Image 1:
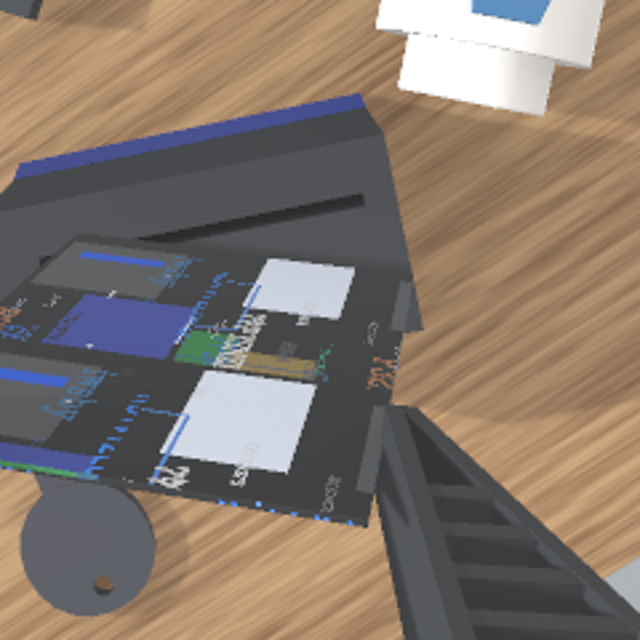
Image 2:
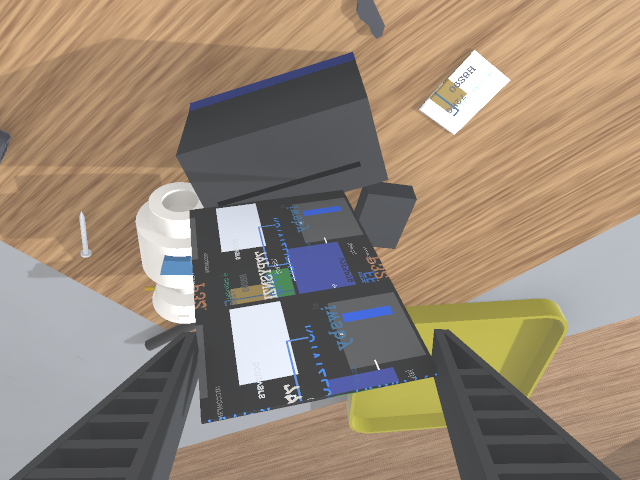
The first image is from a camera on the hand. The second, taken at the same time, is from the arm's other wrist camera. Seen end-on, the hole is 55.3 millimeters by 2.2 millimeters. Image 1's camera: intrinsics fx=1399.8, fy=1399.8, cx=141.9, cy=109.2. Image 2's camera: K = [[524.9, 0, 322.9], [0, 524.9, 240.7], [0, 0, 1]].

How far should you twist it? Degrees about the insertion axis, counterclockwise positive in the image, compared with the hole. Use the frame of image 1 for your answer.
+16
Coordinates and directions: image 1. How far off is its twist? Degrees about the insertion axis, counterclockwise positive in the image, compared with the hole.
-16
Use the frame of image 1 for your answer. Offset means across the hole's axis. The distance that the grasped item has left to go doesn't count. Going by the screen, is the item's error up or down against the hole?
The error is down on the screen.
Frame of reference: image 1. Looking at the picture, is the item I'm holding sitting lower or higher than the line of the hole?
lower
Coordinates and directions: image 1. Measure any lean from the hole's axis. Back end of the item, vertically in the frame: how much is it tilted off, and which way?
2°, down
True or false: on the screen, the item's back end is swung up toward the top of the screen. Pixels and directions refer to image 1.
False
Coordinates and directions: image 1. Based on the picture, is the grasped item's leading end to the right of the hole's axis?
yes
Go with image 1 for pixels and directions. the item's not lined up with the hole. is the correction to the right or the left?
to the left
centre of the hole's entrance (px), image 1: [200, 232]
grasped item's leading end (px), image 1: [241, 254]
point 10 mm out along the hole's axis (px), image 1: [198, 245]
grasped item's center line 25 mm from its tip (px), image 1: [212, 301]
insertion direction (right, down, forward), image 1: [0.07, -0.12, 0.99]
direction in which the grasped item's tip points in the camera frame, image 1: [0.24, -0.16, 0.96]
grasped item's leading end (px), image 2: [268, 200]
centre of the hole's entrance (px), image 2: [287, 184]
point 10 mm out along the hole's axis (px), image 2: [288, 199]
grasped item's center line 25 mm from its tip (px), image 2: [279, 241]
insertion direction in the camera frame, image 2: [-0.07, -0.63, 0.78]
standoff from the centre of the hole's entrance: 10.9 mm
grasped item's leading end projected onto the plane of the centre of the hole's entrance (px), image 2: [268, 183]
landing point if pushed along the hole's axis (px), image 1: [241, 239]
